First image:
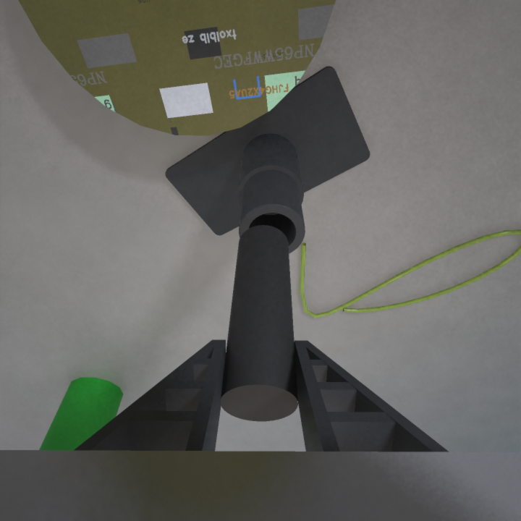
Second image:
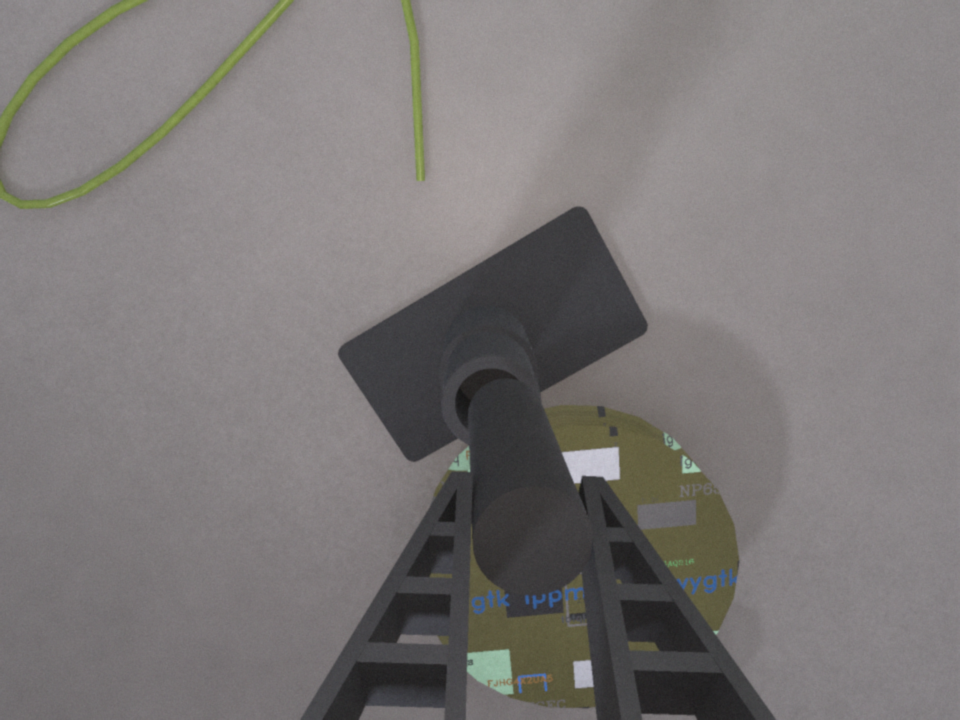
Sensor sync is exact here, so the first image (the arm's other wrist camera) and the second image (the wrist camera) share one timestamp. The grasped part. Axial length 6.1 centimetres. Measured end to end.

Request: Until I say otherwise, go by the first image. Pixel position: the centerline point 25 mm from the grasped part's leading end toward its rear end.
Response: (262, 294)
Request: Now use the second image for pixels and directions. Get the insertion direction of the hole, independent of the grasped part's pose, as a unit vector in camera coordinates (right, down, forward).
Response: [-0.01, -0.25, 0.97]
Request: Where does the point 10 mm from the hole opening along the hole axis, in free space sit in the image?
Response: (492, 416)
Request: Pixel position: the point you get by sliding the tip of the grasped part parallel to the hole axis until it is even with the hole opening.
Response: (504, 404)
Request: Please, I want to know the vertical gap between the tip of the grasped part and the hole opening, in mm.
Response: 8.1
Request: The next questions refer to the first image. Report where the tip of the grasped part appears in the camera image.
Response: (263, 245)
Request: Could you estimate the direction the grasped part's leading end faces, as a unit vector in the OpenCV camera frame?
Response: [0.02, -0.66, 0.75]
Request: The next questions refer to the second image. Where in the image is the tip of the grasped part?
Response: (505, 414)
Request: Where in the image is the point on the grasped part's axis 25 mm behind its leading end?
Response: (513, 453)
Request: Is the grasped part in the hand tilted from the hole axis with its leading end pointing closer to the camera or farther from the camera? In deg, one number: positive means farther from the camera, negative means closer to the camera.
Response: 0
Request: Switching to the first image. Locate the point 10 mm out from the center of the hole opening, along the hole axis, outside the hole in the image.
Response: (272, 249)
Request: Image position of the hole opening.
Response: (271, 233)
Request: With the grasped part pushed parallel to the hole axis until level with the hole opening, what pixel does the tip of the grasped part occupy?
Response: (263, 232)
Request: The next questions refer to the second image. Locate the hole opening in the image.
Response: (491, 403)
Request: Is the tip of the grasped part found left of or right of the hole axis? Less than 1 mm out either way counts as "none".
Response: right
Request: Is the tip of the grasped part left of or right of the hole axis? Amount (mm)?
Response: 3.3 mm right
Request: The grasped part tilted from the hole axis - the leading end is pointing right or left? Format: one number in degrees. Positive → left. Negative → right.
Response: 1
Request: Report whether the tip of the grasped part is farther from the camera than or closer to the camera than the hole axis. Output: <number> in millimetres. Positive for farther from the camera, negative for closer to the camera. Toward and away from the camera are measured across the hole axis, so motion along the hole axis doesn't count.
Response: 0.7
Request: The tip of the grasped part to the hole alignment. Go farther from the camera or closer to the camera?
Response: closer
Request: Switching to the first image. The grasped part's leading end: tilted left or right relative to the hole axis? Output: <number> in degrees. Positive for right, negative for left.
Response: 1
